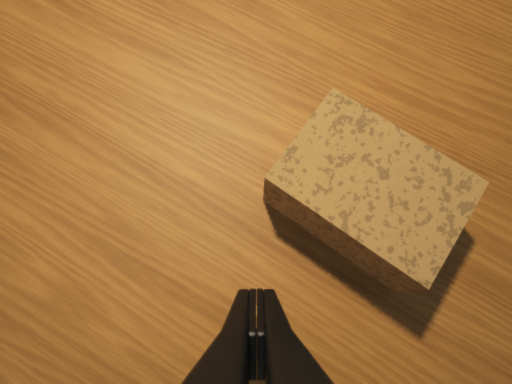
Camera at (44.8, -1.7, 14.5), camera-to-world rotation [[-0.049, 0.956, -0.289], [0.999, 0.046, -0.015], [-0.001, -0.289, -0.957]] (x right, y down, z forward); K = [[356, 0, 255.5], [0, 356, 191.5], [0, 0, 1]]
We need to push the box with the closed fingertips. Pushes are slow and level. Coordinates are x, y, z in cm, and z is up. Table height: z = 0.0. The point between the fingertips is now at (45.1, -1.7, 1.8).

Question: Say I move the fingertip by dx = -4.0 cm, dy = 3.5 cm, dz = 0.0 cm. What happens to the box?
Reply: It slides along with almost no turn.
